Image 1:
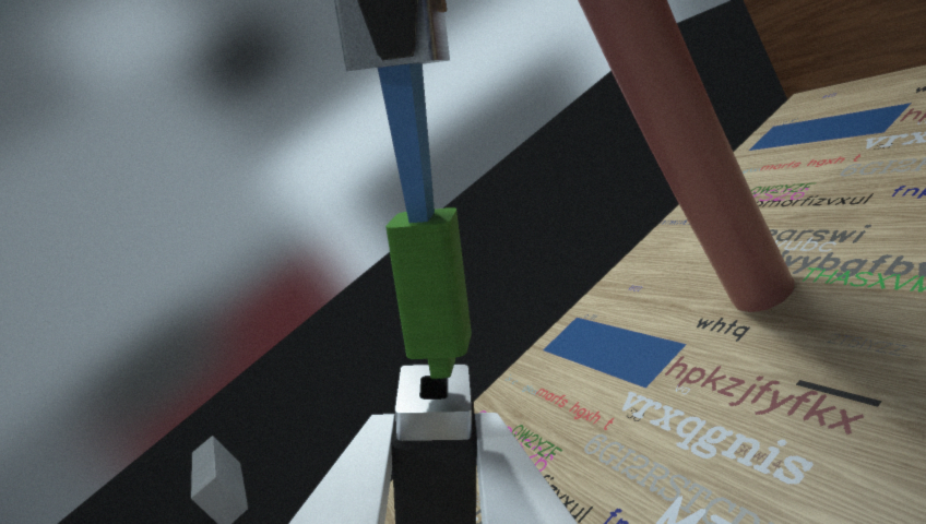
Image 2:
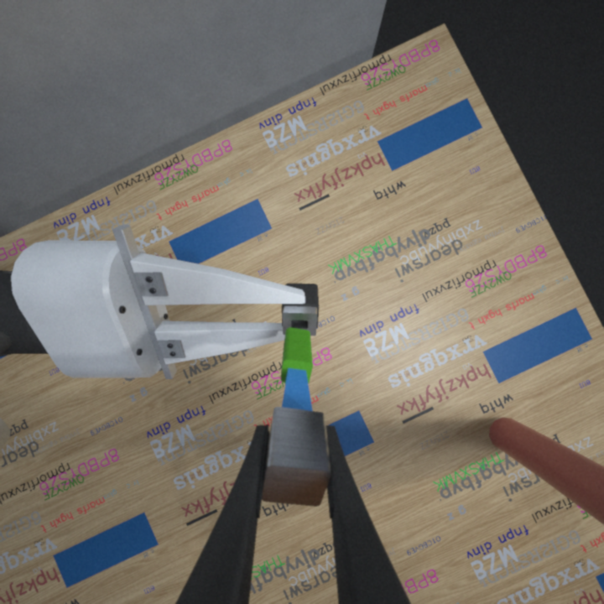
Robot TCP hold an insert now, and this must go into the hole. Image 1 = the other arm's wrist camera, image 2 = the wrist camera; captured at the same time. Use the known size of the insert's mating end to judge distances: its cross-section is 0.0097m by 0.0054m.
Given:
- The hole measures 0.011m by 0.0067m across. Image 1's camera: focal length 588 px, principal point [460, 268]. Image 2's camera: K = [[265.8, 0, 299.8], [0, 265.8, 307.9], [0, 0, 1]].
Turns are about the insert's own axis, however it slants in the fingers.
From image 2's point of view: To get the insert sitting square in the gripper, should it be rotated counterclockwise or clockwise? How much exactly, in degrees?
Counterclockwise, 9°
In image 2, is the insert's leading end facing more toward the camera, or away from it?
Away
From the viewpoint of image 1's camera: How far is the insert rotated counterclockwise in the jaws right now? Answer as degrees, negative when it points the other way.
-9
